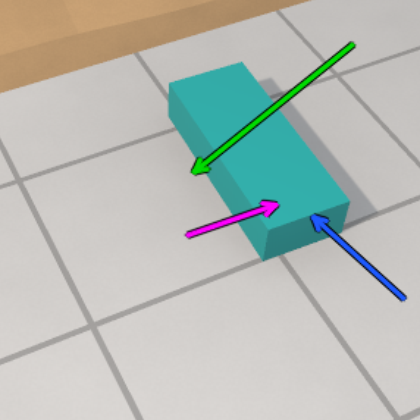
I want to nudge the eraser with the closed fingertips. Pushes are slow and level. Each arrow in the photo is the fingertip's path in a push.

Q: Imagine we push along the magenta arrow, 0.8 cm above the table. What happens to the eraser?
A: It slides, and turns counterclockwise by about 20° (seen from above).
